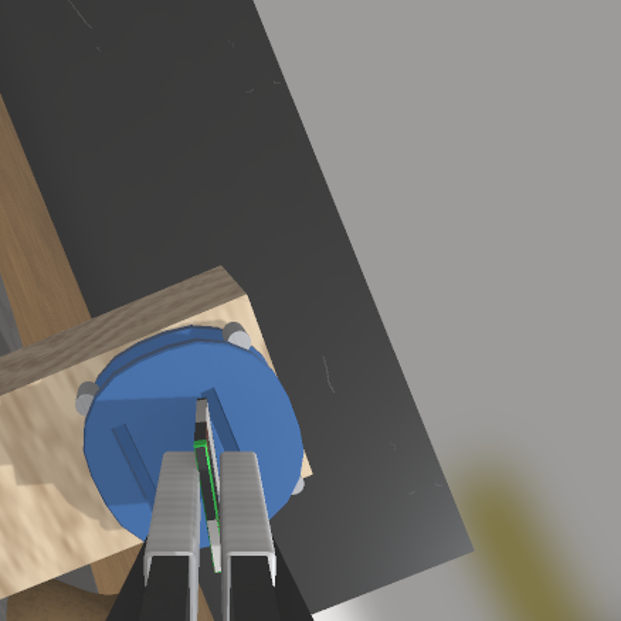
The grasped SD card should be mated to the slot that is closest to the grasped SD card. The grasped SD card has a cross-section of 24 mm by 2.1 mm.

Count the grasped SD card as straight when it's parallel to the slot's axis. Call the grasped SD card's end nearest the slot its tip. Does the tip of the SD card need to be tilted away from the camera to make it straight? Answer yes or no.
no
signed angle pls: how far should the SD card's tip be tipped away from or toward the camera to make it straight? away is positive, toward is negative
-5°
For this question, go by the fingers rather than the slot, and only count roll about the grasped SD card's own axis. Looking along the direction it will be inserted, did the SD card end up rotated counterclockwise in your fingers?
Yes
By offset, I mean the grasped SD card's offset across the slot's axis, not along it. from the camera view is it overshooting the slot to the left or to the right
to the left
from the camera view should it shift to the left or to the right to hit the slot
to the right
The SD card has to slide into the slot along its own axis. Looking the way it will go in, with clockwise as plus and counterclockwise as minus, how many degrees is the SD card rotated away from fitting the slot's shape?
+13°
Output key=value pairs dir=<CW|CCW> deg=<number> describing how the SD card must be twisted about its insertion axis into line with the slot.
dir=CCW deg=13
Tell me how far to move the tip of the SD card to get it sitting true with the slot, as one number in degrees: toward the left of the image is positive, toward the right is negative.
5°
